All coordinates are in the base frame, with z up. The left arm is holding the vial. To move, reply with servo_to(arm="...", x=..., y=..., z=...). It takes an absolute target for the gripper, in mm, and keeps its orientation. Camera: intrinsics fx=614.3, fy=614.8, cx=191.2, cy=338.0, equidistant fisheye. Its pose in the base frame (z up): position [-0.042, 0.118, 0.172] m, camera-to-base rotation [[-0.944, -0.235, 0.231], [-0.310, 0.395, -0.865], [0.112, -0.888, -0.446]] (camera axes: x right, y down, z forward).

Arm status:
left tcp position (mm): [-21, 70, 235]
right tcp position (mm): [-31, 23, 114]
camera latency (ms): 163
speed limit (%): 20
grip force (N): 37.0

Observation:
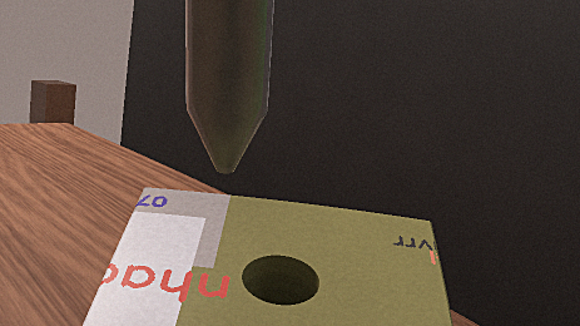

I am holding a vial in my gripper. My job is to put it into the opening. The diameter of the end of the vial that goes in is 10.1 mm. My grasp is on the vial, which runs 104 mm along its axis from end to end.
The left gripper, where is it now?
[-21, 70, 235]
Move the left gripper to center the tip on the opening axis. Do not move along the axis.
servo_to(arm="left", x=-30, y=72, z=234)
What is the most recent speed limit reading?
20%
